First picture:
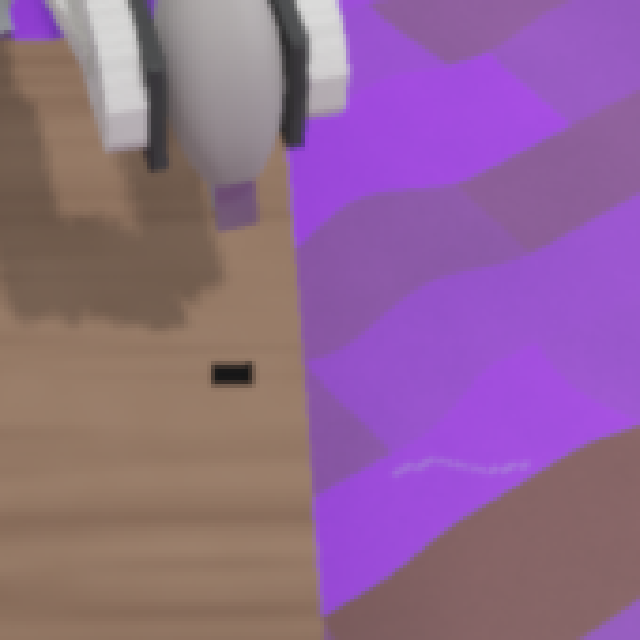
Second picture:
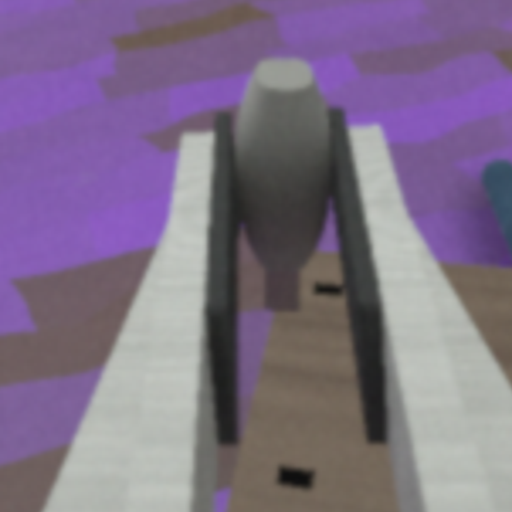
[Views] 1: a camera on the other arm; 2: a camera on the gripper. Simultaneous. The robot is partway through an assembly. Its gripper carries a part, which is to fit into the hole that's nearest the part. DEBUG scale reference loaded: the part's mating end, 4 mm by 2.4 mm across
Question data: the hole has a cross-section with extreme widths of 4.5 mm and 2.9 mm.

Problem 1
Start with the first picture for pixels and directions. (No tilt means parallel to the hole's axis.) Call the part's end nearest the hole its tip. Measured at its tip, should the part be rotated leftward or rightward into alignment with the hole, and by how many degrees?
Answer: Leftward, 5°
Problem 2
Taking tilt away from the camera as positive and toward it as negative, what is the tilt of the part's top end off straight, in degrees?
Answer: +5°
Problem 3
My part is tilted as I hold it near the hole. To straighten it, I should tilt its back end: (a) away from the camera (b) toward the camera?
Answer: b
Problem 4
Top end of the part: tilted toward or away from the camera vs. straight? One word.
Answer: away
